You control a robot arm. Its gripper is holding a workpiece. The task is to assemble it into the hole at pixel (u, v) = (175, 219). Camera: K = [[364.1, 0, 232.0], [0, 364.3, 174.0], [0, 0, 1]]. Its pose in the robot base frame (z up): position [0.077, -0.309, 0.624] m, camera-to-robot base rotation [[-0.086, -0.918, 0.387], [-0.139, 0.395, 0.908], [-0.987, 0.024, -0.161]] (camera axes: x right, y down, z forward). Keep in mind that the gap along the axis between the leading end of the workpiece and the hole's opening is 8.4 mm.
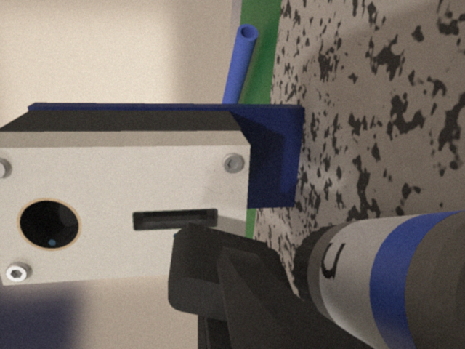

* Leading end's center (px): (225, 240)
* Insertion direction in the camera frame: [-0.16, -0.37, 0.92]
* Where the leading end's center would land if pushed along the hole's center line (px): (222, 226)
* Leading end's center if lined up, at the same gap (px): (176, 233)
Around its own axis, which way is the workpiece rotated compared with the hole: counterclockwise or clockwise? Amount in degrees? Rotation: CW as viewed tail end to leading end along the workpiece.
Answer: Clockwise, 17°
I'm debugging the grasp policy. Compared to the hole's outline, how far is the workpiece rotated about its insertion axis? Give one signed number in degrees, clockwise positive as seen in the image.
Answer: 17°
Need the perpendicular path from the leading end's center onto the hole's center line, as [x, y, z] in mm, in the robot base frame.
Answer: [2.4, -2.4, 15.2]
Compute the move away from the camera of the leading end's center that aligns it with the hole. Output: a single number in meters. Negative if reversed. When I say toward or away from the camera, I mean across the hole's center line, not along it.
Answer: -0.0054
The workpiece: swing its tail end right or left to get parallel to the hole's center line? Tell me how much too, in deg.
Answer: Right, 4°
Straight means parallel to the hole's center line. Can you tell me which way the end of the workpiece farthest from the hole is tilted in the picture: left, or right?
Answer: Left
